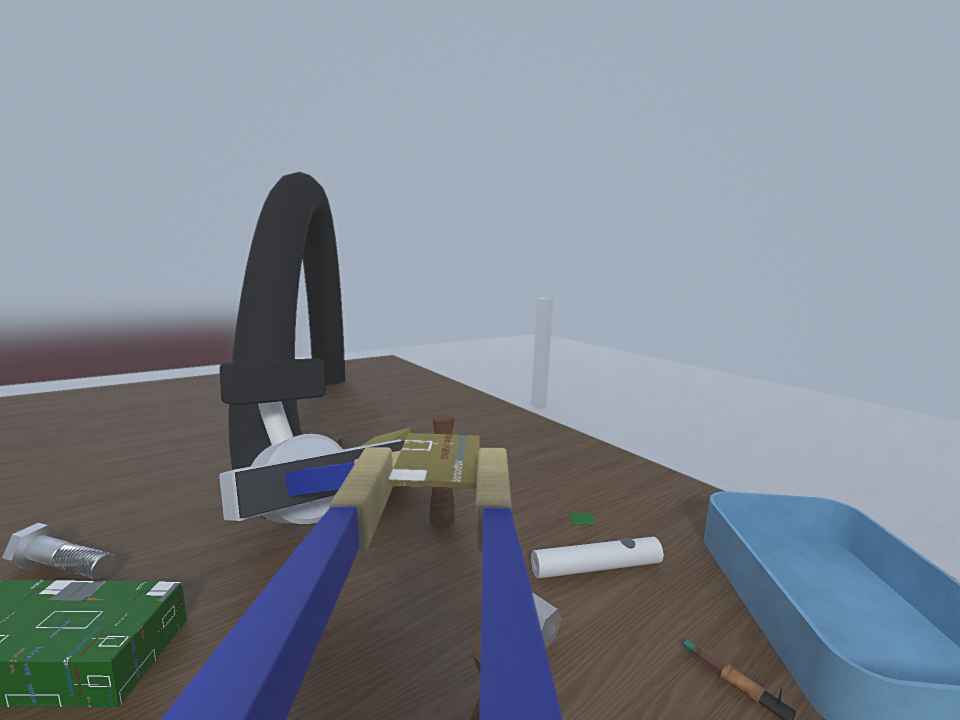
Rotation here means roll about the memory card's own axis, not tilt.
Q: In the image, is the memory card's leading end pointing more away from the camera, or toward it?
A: Away
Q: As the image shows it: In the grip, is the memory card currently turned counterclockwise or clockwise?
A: Clockwise
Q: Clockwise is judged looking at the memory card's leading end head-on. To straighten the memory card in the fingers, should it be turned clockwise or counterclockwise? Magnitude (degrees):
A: Clockwise, 2°
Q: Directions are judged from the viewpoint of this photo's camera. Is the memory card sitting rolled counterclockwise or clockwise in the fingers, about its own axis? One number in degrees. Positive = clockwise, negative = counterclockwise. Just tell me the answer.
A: 2
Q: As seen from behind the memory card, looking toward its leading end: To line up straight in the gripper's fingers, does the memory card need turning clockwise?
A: No
